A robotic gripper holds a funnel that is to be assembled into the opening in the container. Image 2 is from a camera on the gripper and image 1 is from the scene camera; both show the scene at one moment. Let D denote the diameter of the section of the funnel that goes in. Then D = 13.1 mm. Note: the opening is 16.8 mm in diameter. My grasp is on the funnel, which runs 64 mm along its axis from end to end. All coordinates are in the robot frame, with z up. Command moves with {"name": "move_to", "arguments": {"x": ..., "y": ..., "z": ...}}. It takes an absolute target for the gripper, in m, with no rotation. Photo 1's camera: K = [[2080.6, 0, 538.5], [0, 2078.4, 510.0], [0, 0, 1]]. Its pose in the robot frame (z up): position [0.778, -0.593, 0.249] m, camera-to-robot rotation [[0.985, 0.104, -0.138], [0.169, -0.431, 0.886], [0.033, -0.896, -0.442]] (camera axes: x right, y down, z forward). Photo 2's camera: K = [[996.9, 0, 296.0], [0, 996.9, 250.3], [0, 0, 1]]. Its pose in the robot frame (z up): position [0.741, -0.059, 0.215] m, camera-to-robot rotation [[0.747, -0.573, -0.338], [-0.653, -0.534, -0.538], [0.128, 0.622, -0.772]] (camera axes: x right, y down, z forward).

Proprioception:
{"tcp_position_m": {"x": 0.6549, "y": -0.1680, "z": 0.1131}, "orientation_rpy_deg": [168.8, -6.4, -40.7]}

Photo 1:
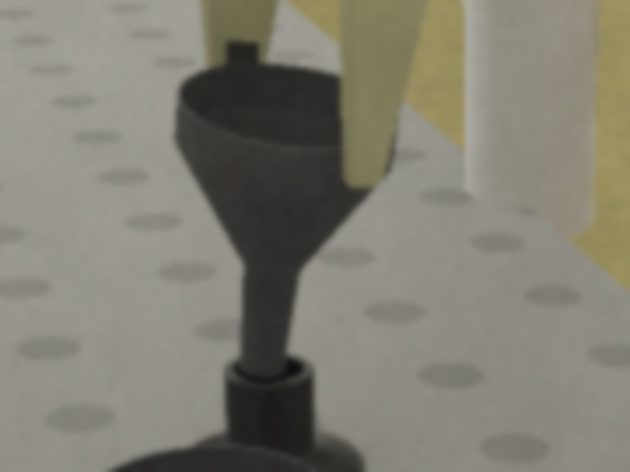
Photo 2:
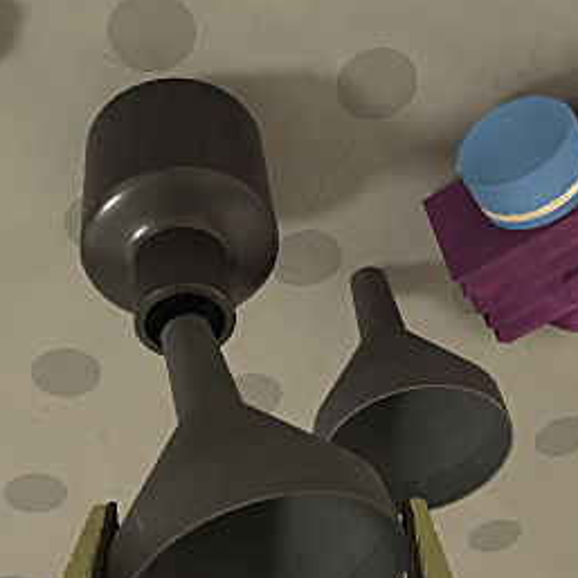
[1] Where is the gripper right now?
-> {"x": 0.6549, "y": -0.1680, "z": 0.1131}
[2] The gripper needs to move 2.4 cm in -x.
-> {"name": "move_to", "arguments": {"x": 0.6309, "y": -0.1680, "z": 0.1131}}
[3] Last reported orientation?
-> [168.8, -6.4, -40.7]
